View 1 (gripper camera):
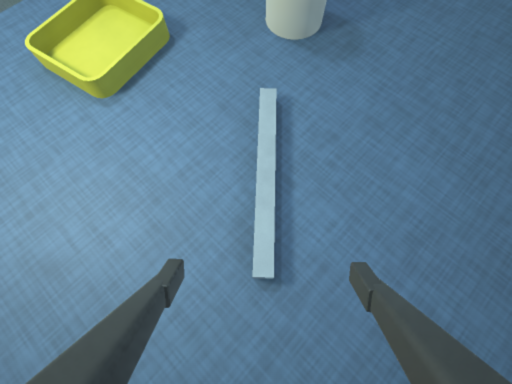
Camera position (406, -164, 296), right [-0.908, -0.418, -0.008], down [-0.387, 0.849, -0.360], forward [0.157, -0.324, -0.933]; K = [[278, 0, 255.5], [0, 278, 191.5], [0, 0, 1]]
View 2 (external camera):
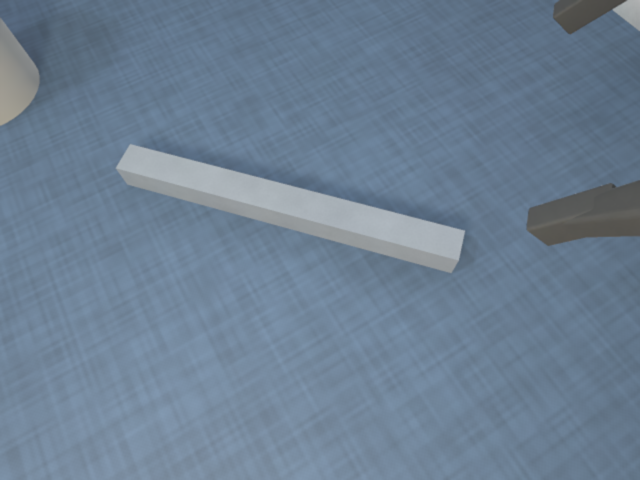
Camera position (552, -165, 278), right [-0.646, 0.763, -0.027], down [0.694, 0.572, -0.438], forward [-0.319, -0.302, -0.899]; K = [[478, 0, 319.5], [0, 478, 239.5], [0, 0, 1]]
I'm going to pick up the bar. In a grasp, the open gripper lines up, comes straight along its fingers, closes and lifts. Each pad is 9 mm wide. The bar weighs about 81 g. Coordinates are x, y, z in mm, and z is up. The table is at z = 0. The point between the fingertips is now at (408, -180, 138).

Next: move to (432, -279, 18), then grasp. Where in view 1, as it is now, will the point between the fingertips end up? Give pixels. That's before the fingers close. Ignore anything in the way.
(280, 185)

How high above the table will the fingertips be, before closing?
18 mm

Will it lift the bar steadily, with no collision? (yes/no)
yes
